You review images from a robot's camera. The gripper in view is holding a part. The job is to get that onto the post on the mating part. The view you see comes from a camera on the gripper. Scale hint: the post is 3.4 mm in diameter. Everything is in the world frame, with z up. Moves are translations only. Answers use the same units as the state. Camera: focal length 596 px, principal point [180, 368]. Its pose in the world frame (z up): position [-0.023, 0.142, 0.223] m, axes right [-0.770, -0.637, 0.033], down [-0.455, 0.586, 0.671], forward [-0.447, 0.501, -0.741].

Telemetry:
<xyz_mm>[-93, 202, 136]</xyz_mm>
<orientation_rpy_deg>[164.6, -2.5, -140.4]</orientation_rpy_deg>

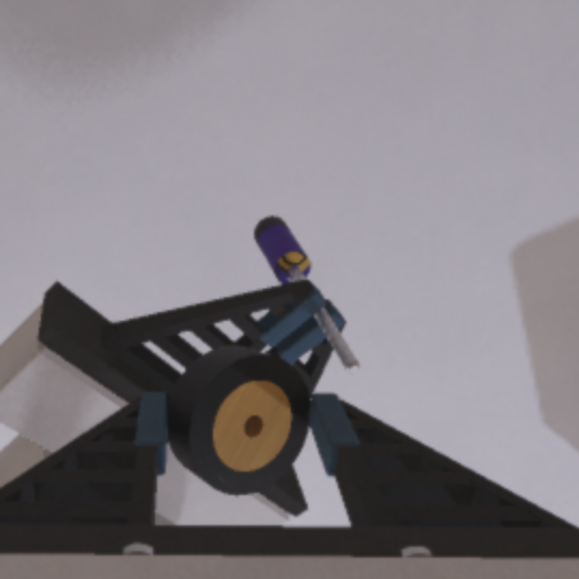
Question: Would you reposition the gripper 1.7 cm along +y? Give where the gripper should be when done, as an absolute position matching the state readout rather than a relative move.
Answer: [-93, 219, 136]
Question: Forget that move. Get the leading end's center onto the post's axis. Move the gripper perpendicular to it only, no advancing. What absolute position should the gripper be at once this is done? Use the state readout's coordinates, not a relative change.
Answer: [-117, 181, 133]
